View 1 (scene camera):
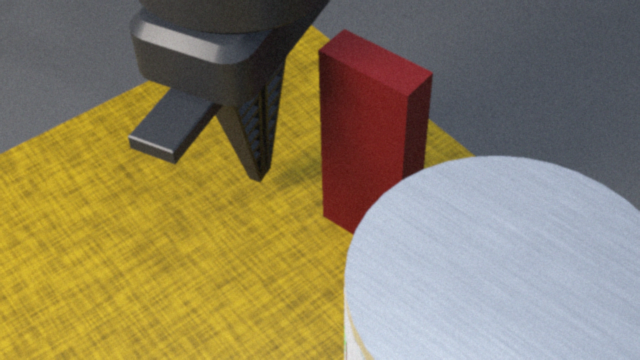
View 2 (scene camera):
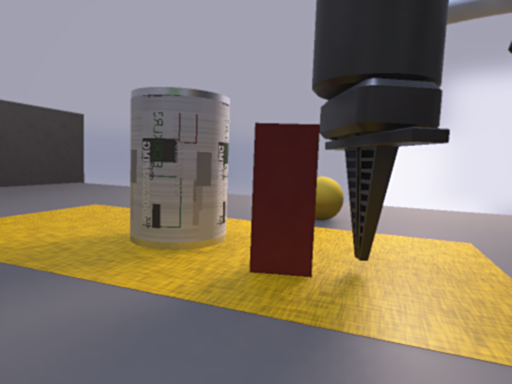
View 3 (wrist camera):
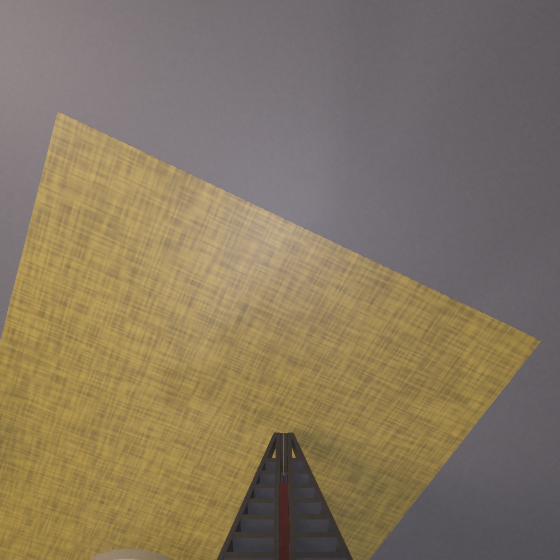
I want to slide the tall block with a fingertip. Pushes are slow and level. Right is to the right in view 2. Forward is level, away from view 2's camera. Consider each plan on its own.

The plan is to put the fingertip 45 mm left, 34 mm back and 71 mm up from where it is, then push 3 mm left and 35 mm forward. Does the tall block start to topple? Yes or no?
Yes

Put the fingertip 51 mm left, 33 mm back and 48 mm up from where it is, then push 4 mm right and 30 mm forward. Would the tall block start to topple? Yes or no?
Yes

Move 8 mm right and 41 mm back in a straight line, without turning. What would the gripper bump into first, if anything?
Nothing
